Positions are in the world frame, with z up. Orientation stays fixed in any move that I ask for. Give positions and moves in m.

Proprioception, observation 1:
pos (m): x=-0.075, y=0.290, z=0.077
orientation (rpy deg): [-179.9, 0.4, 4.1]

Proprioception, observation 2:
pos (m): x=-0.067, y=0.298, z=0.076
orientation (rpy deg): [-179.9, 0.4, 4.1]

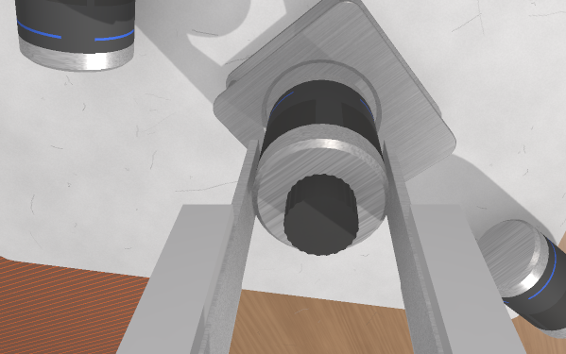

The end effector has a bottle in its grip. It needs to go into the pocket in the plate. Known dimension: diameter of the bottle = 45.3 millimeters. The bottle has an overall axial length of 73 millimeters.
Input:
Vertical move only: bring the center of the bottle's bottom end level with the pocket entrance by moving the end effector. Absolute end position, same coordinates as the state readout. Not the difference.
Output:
x=-0.067, y=0.298, z=0.069

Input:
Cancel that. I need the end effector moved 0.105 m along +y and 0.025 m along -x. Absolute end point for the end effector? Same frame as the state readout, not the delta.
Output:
x=-0.092, y=0.403, z=0.076
